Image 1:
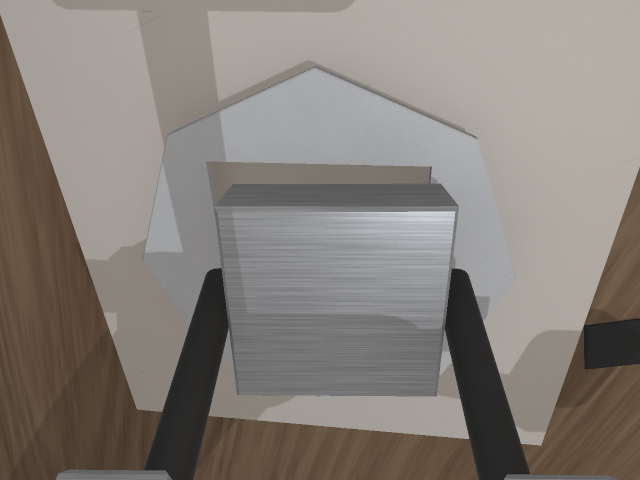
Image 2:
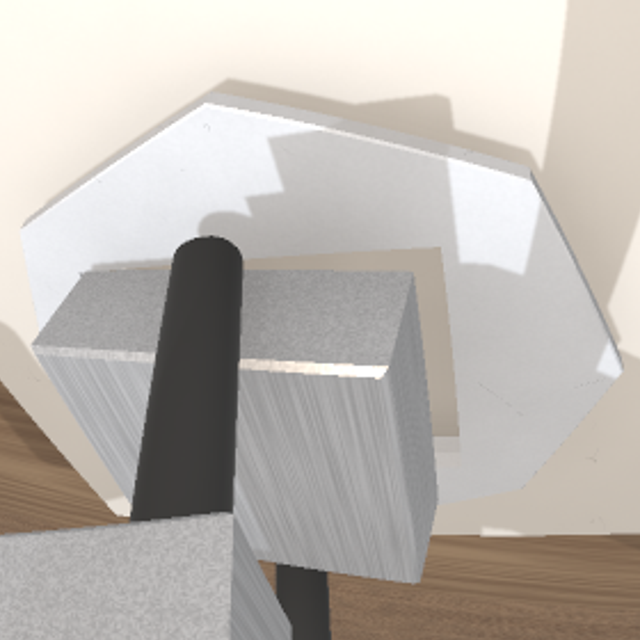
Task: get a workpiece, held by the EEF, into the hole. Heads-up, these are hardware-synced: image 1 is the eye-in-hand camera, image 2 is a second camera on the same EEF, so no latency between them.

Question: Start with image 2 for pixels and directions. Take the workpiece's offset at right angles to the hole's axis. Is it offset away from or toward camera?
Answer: Toward

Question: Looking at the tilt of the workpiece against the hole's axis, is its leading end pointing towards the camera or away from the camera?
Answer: Away
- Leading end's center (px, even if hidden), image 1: [336, 274]
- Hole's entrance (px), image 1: [318, 260]
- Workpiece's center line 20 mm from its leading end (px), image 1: [336, 311]
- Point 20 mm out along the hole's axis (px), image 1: [308, 299]
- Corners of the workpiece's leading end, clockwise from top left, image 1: [237, 186], [436, 186], [421, 349], [253, 348]
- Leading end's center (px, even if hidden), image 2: [275, 389]
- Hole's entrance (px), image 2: [289, 380]
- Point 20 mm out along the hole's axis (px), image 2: [269, 470]
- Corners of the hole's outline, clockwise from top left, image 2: [78, 273], [440, 247], [461, 467], [195, 461]
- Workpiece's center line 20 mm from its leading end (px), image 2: [238, 479]
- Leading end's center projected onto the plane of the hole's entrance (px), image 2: [282, 359]
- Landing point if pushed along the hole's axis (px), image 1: [338, 262]
